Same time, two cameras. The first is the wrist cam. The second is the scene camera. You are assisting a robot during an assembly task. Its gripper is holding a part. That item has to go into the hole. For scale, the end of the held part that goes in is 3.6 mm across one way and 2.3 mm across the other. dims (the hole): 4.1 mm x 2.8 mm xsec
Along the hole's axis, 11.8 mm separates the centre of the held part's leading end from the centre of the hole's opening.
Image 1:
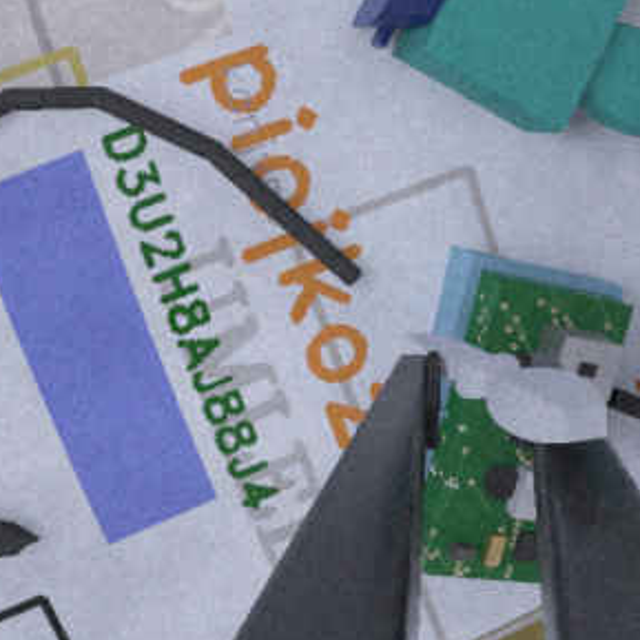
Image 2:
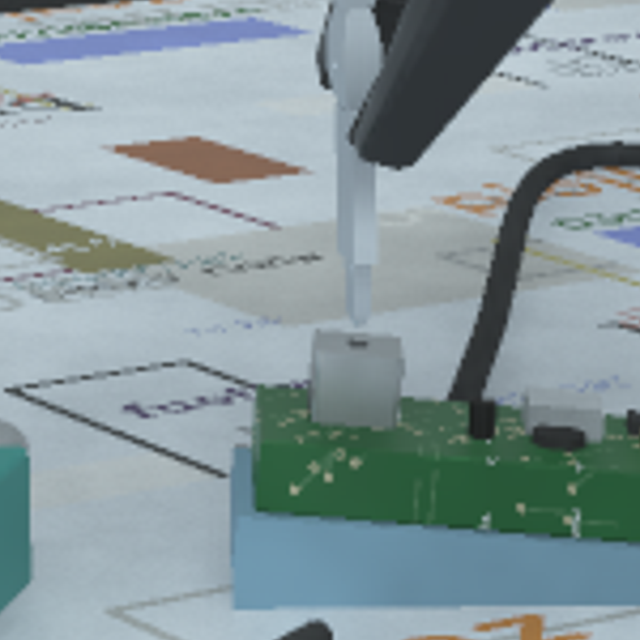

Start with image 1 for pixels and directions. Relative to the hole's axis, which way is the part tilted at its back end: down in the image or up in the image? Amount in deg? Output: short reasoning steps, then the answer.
Leading end at [411, 338]
50 mm back along its center line: [536, 400]
If it were straight, that would be at [536, 447]
The difference has a component of 46.2 px up in the image
At about 7.7 px/mm, that's 46.2 / 7.7 = 6.0 mm
Its back end leans asin(6.0 / 50) = 7° that way, so its leading end points down in the image
So: 7° up
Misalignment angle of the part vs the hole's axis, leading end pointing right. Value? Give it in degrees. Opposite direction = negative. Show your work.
Leading end at [411, 338]
50 mm back along its center line: [536, 400]
If it were straight, that would be at [536, 447]
The difference has a component of 0.1 px right
At about 7.64 px/mm, that's 0.1 / 7.64 = 0.0 mm
Its back end leans asin(0.0 / 50) = 0° that way
So: 0
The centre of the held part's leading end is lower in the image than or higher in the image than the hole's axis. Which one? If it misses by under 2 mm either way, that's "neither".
higher
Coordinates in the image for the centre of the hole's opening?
[587, 370]
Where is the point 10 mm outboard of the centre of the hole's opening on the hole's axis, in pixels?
[612, 386]
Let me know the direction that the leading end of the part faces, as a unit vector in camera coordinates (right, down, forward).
[-0.37, -0.13, 0.92]
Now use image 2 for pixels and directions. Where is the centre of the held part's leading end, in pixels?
[358, 325]
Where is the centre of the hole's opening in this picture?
[358, 344]
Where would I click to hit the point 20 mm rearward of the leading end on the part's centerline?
[355, 165]
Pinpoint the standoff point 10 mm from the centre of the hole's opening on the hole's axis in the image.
[365, 269]
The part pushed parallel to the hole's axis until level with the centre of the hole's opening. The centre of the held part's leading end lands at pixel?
[349, 418]
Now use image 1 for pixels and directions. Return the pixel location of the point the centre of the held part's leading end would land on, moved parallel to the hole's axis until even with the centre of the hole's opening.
[391, 320]
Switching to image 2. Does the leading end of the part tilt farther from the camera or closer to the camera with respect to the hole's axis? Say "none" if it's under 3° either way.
none
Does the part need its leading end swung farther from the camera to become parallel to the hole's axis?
no
